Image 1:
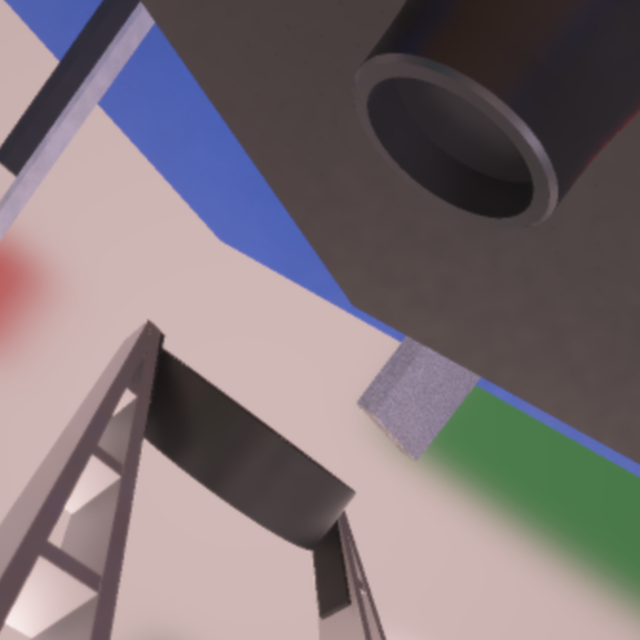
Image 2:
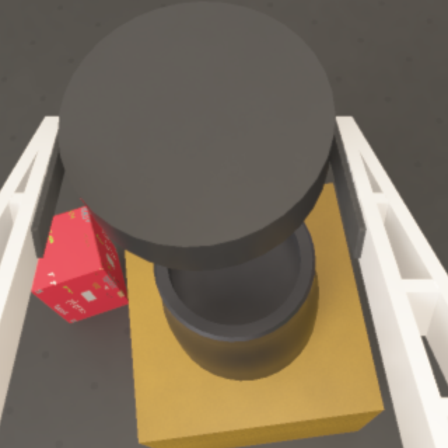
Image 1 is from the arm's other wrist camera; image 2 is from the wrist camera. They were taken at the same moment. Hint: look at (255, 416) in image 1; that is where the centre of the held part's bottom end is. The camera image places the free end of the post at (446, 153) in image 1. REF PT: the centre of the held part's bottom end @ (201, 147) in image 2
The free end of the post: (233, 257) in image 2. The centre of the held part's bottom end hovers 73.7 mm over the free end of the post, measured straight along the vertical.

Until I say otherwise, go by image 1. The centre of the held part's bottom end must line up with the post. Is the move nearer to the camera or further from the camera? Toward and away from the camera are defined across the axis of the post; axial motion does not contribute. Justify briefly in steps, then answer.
Image 1: leading end at (255, 416), post at (446, 153)
Image 2: leading end at (201, 147), post at (233, 257)
Let g be the gap along the axis, d the offset away from image 1's camera, and s the offset to the right in image 1
s ≈ 0.9 mm
In image 1 it looks 68.7 mm out along the axis: 0.91 g + 0.43 d = 68.7
In image 2 it looks 26.5 mm out along the axis: 0.31 g + 0.91 d - 0.27 s = 26.5
Solving: g = 73.4 mm, d = 4.4 mm
=> Nearer
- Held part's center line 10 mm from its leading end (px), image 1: (230, 449)
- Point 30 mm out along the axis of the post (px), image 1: (366, 261)
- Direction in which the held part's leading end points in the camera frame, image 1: [0.60, -0.80, -0.05]
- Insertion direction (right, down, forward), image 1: [0.60, -0.80, -0.05]
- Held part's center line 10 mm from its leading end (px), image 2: (197, 128)
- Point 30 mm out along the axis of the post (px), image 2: (226, 226)
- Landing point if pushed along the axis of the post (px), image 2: (224, 247)
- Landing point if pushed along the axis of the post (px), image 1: (444, 163)
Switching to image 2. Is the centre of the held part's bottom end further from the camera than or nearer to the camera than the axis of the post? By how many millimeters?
4.2 mm further
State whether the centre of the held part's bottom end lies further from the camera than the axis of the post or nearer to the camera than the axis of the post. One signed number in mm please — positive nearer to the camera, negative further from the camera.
-4.2
